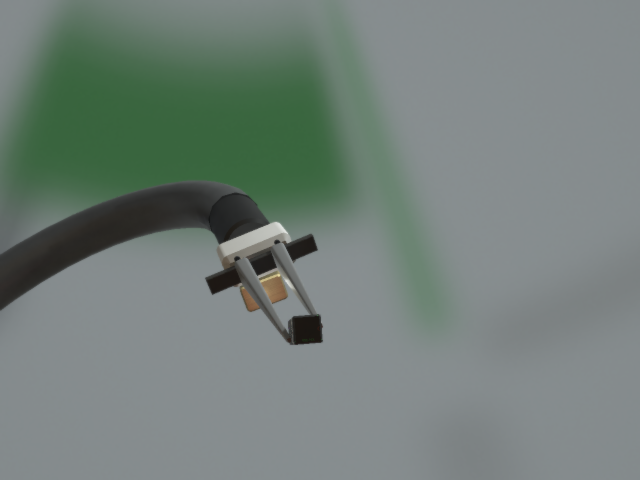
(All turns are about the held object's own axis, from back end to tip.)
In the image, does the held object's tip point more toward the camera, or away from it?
Toward
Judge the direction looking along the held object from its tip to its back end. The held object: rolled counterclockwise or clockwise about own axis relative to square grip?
Clockwise
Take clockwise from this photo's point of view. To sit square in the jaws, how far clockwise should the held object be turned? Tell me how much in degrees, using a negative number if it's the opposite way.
-19
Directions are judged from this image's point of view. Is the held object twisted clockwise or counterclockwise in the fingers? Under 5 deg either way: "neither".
Clockwise
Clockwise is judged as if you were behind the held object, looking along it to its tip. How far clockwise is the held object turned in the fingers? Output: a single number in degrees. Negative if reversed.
-19
